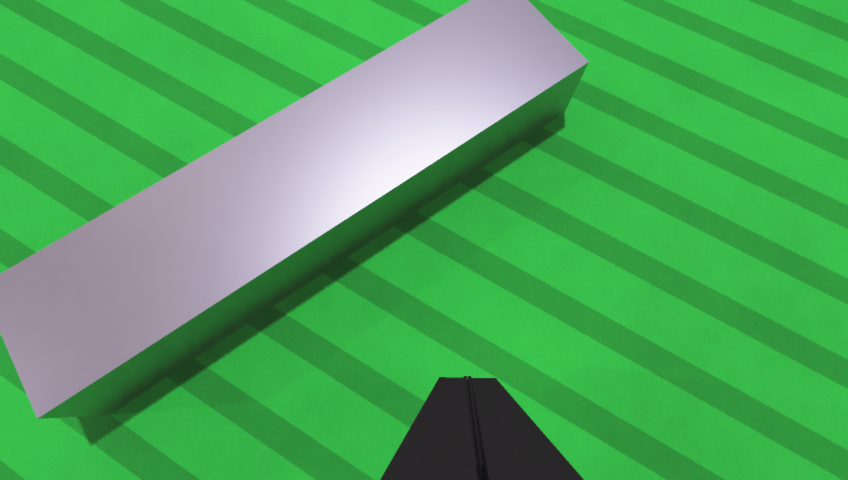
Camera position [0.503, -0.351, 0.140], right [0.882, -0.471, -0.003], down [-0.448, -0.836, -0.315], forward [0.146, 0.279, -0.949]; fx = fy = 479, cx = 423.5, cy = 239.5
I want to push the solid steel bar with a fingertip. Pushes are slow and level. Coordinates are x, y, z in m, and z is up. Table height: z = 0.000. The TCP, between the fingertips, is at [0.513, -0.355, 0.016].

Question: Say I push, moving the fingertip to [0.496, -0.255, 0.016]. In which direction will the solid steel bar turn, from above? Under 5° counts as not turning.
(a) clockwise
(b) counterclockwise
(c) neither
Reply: a

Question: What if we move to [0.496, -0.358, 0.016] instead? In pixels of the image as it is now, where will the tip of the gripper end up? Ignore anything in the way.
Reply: [411, 440]
